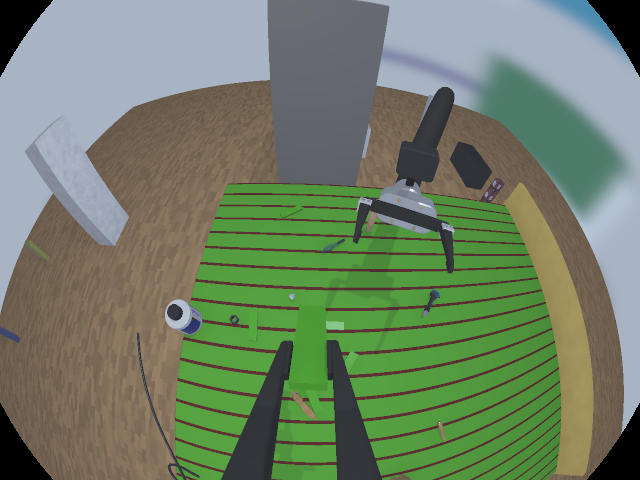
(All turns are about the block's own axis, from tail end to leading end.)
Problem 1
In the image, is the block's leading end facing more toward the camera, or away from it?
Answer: Away
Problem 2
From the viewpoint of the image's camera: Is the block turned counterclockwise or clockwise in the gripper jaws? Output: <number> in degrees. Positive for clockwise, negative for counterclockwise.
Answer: 5
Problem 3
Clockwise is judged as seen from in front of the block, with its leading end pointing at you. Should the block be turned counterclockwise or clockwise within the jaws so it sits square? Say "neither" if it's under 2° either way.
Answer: Clockwise
